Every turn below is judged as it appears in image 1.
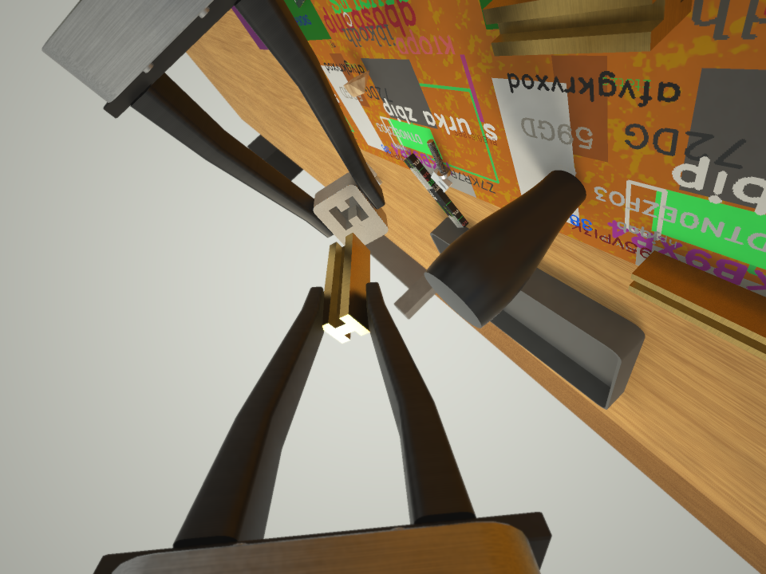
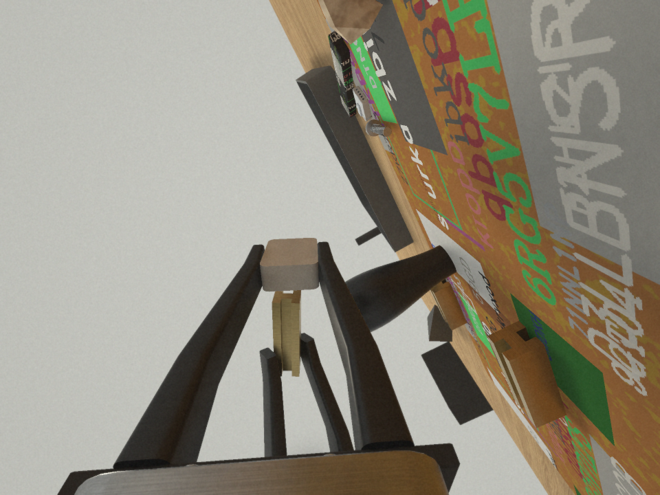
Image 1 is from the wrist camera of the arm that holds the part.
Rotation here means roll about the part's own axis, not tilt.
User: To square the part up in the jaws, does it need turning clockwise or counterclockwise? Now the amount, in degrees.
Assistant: 31 deg clockwise
